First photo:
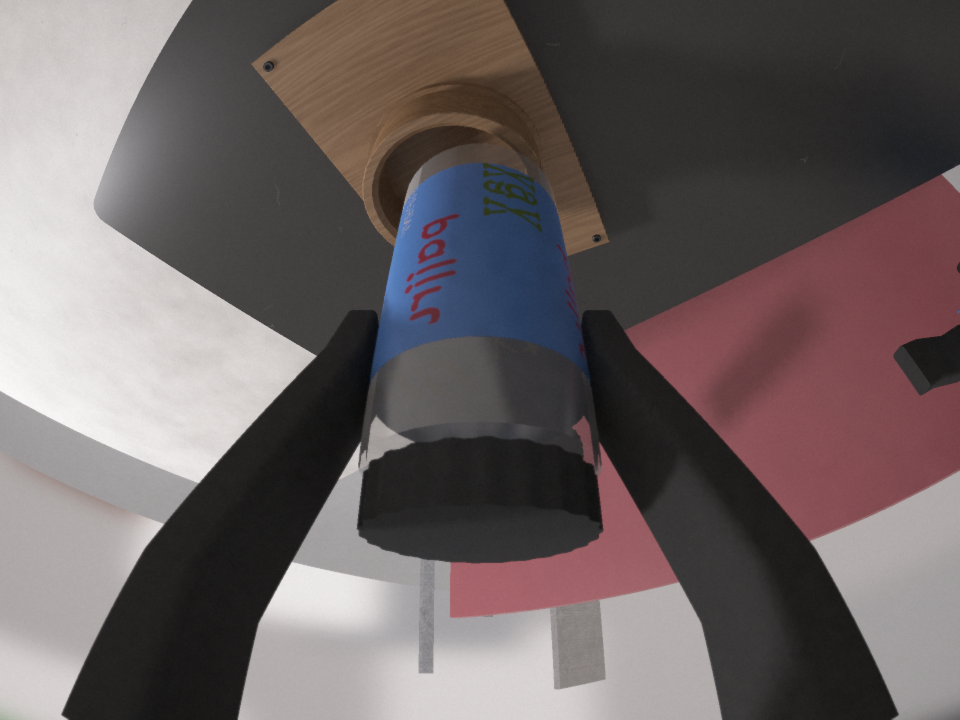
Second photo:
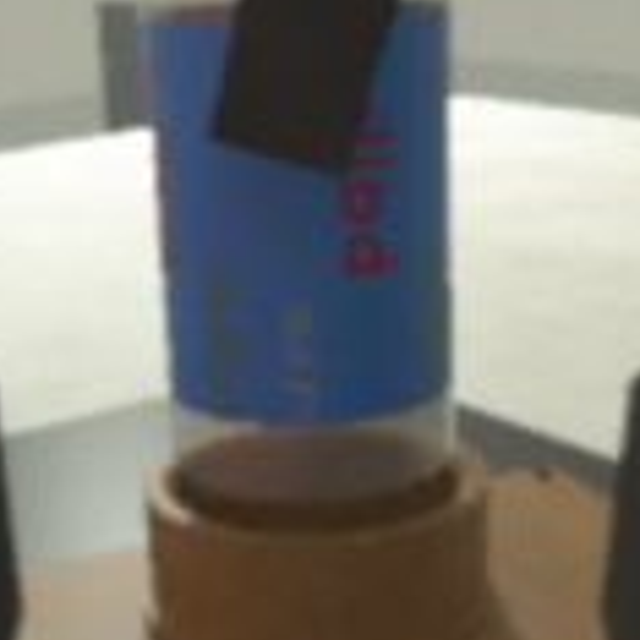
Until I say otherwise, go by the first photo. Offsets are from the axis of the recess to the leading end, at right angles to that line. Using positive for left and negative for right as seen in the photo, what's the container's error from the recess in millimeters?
-9.5 mm

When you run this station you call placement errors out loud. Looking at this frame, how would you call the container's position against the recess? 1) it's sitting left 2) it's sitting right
2

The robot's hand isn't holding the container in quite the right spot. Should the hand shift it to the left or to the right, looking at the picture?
It should shift it to the left.
